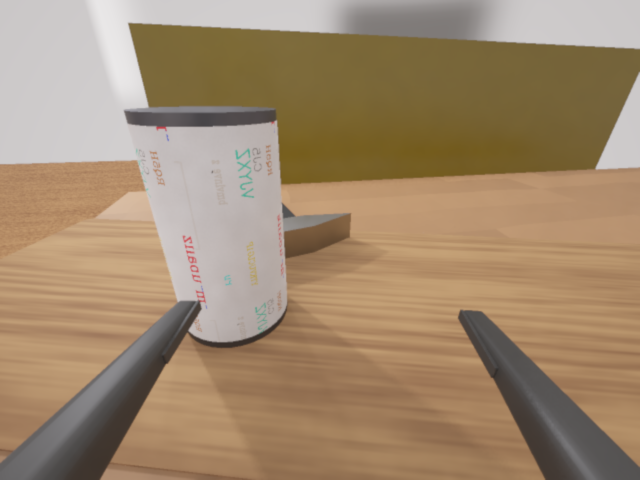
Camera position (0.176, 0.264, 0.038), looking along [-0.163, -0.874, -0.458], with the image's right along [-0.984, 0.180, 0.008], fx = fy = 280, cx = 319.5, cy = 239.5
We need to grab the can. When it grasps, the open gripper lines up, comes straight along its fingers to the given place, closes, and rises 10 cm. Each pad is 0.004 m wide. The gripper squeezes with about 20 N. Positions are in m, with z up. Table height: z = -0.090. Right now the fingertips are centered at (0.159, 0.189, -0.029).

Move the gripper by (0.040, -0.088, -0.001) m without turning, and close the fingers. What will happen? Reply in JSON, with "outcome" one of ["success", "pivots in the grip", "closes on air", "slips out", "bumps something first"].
{"outcome": "success"}

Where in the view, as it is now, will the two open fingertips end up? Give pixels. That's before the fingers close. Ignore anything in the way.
(160, 218) and (308, 222)
